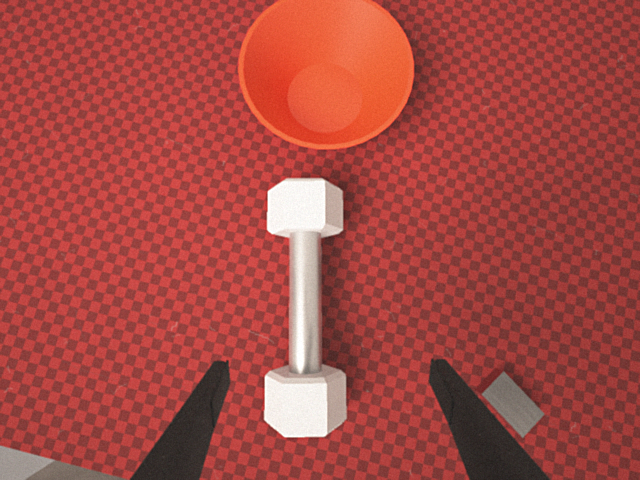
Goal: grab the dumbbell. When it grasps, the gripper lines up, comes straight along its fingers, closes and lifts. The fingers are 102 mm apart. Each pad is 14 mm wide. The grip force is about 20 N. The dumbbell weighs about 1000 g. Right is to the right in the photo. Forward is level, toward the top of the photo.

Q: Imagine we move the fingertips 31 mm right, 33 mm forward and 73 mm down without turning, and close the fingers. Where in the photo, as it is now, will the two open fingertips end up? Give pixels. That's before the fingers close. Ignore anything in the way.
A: (298, 301) and (438, 300)

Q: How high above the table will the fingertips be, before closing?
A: 29 mm

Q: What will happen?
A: A finger hits the dumbbell on the way in.
